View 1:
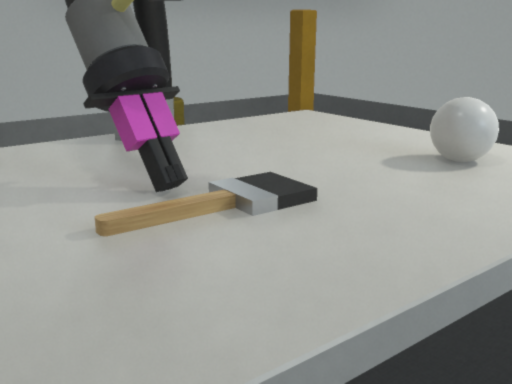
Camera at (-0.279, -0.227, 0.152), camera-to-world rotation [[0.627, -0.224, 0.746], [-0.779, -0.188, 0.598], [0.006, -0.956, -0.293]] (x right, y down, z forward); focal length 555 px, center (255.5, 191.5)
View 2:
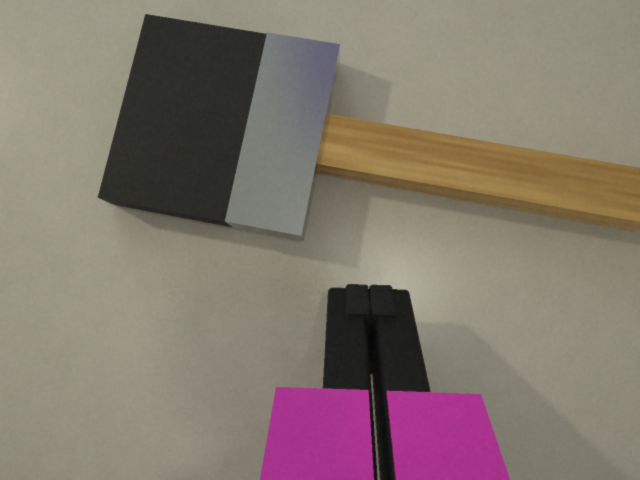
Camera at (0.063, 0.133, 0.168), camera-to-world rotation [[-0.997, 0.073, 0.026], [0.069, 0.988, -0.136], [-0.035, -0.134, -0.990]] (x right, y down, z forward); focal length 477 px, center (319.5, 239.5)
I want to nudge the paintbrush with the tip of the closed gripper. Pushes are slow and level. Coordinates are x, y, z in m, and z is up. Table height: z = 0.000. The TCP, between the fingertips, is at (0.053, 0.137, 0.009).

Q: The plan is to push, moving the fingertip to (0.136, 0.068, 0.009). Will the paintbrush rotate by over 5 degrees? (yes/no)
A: yes

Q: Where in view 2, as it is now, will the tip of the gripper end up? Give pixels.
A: (117, 132)

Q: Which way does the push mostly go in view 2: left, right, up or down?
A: left

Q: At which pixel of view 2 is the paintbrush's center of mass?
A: (312, 142)
